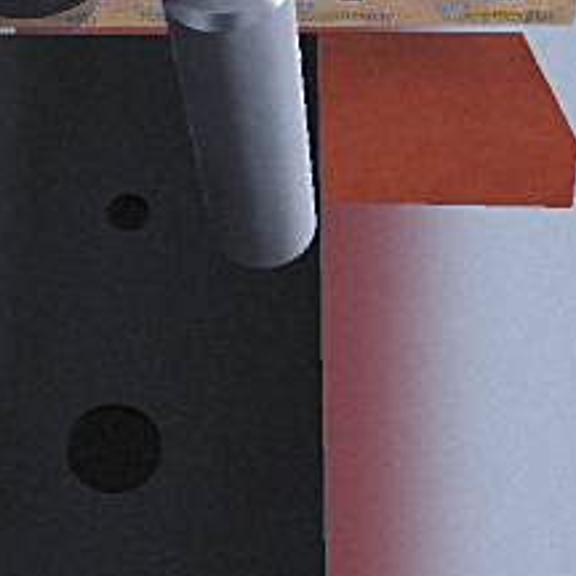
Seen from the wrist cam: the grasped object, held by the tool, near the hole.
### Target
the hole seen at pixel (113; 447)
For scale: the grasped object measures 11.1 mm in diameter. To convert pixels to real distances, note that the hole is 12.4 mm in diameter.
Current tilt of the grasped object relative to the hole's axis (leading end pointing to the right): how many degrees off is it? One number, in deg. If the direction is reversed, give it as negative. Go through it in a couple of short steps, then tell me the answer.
Leading end at (263, 227)
30 mm back along its center line: (239, 75)
If it were straight, that would be at (269, 65)
The difference has a component of 30.5 px to the left
At about 10.99 px/mm, that's 30.5 / 10.99 = 2.8 mm
Its tail end leans asin(2.8 / 30) = 5° that way, so its leading end points to the right
Answer: 5
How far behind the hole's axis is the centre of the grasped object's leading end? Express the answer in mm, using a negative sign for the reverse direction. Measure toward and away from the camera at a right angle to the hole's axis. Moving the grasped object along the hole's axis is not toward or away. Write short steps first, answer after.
Leading end at (263, 227), hole at (113, 447)
Gap along the axis ≈ 38.2 mm
Pushed straight in, it lands at (258, 374)
Its miss has a component of 69.6 px away from the viewer
Scale that way ≈ 7.17 px/mm
Offset = 69.6 / 7.17 = 9.7 mm
Answer: 9.7
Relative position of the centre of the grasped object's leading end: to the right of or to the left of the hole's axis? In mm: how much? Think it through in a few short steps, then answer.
Leading end at (263, 227), hole at (113, 447)
Gap along the axis ≈ 38.2 mm
Pushed straight in, it lands at (258, 374)
Its miss has a component of 149.0 px to the right
Scale that way ≈ 7.83 px/mm
Offset = 149.0 / 7.83 = 19.0 mm
Answer: Right, 19.0 mm
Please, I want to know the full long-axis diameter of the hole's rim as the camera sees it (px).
96 px
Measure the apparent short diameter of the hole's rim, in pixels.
89 px
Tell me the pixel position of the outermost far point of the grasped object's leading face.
(260, 192)
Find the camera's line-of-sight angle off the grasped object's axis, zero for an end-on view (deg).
29°
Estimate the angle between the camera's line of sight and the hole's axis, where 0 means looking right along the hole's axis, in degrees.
22°
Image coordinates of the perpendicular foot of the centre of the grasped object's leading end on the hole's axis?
(91, 312)
